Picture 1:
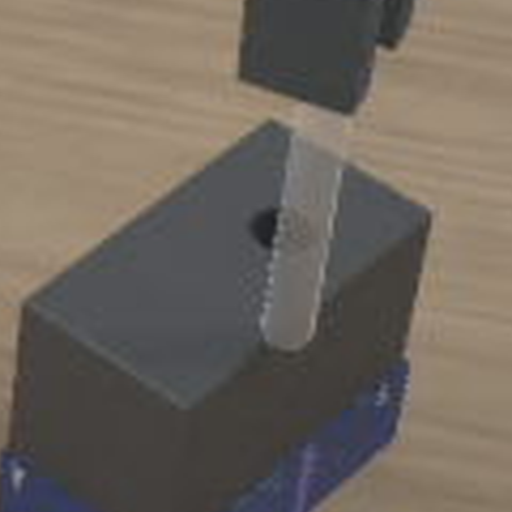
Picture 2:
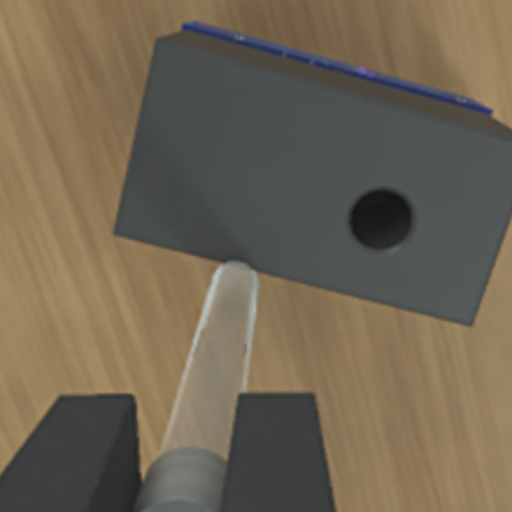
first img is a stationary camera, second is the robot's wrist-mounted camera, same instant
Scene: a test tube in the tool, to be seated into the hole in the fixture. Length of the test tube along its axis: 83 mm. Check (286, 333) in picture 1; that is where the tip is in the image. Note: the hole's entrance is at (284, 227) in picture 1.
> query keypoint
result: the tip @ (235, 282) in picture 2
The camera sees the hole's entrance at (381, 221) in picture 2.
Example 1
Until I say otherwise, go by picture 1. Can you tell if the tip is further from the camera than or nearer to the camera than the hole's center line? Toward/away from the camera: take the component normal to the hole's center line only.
Nearer
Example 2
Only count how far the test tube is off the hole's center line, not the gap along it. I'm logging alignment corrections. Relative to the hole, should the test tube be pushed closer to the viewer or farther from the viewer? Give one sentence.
It should be pushed farther from the viewer.
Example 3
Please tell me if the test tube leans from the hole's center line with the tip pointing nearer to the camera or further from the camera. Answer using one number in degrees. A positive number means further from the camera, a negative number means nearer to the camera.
0
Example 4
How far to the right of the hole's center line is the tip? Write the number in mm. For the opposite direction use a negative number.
+4.0
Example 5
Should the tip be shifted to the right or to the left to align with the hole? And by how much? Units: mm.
Left, 4.0 mm
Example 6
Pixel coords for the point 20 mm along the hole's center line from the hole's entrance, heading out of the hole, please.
(296, 155)
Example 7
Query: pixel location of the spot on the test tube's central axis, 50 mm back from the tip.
(318, 146)
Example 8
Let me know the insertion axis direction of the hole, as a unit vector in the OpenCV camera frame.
[0.01, 0.74, 0.67]
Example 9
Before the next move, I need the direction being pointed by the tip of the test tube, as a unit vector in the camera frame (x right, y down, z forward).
[0.01, 0.74, 0.67]
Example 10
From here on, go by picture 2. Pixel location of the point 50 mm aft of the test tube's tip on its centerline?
(210, 399)
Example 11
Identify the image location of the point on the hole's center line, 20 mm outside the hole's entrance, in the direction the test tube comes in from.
(392, 250)
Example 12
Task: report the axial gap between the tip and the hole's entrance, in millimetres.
2.2 mm
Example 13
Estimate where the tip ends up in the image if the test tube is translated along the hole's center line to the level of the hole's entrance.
(236, 278)
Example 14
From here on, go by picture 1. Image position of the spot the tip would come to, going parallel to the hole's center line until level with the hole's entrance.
(285, 341)
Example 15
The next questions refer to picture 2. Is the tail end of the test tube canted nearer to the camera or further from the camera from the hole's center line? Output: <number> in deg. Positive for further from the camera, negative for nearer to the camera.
0
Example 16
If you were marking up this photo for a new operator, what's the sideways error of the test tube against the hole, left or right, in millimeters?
Left, 31.6 mm
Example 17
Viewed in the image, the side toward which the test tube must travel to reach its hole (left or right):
Right
